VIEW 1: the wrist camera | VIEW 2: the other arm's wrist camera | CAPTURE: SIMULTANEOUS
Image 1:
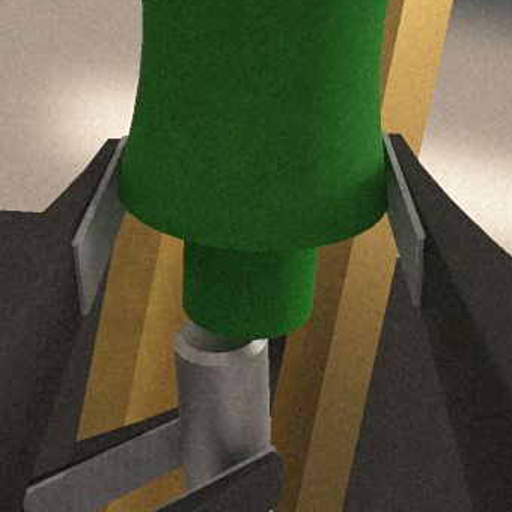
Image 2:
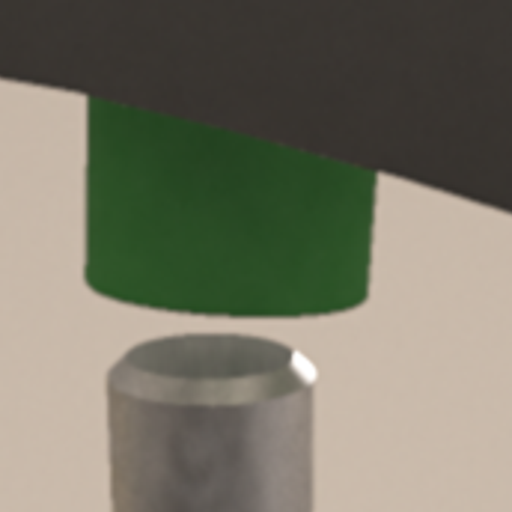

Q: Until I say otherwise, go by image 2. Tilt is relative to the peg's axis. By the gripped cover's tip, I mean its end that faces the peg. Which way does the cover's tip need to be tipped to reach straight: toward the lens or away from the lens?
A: Away from the lens, by 3°.
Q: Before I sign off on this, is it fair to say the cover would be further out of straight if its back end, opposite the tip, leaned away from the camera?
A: Yes
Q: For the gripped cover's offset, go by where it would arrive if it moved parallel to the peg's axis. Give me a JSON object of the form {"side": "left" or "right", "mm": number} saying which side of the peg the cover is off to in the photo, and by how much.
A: {"side": "right", "mm": 1.4}
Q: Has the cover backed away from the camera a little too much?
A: Yes
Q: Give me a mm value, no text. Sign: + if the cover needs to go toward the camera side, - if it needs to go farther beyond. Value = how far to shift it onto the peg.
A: 5.2
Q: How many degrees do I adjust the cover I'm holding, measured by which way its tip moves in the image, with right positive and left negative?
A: 3°
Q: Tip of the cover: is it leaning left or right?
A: Left.
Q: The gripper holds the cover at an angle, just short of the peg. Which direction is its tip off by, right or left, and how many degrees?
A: Left, 3 degrees
